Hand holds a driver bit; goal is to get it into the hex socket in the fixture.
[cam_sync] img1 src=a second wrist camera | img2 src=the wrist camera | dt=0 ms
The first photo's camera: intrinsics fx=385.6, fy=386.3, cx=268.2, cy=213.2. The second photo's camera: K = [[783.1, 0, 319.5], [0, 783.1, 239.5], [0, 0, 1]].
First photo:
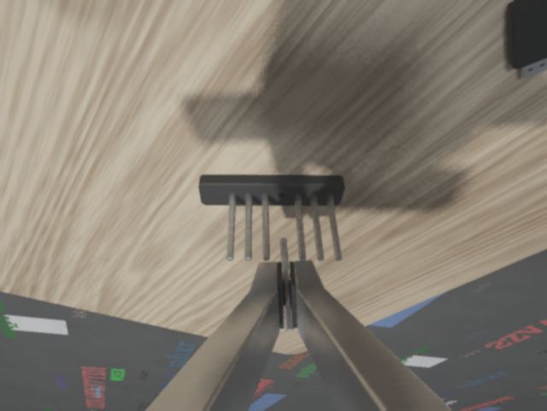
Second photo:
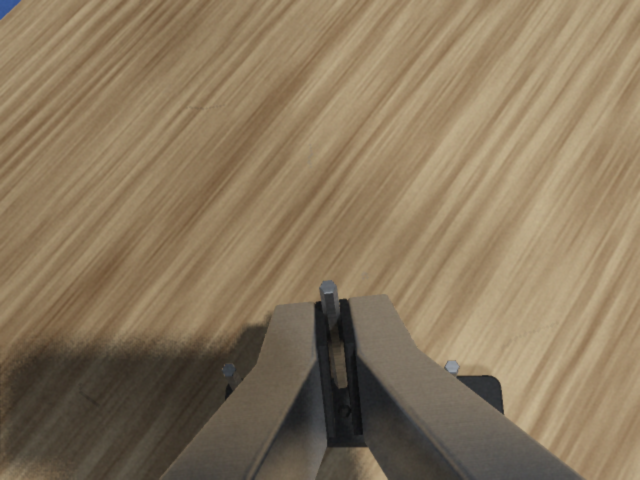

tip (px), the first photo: [283, 238]
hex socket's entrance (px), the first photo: [281, 195]
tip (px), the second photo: [341, 382]
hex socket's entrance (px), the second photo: [344, 411]
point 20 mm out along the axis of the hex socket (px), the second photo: [341, 388]
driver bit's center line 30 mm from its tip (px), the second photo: [331, 312]
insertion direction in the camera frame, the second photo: [0.06, 0.44, 0.89]
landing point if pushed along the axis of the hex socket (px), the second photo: [345, 411]
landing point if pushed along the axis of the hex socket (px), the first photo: [281, 195]

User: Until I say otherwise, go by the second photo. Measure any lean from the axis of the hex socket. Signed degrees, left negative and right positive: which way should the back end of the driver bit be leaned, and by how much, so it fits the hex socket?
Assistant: +2°

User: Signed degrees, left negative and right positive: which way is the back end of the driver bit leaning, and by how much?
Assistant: -2°

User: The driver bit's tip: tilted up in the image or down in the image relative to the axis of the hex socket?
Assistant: down

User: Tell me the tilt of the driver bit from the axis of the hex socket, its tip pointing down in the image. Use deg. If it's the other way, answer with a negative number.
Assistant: 9
